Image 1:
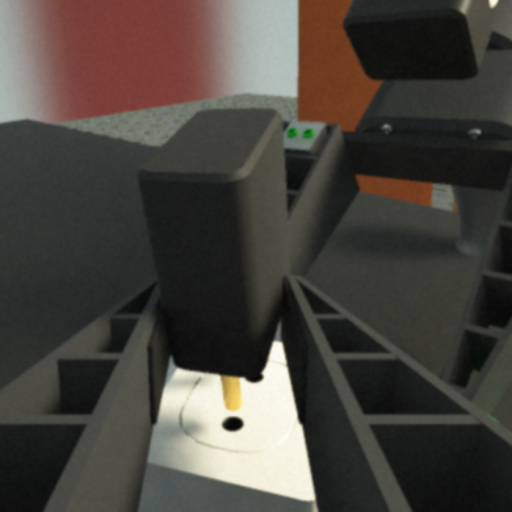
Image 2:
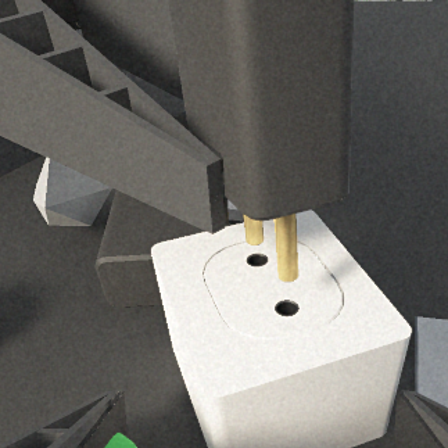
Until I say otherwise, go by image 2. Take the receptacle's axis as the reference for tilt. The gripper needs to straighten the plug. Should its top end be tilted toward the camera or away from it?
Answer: toward
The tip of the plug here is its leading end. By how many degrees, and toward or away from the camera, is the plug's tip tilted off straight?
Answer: 8 degrees, toward the camera.
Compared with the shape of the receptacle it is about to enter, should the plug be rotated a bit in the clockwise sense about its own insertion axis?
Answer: Yes
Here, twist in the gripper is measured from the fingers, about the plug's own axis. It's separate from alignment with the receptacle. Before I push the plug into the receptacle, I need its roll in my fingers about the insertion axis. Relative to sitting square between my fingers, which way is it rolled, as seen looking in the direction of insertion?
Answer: Clockwise
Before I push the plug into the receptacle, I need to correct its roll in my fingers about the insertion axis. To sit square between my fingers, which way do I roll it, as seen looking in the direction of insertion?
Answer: Counterclockwise
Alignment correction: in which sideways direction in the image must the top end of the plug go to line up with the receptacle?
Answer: Right
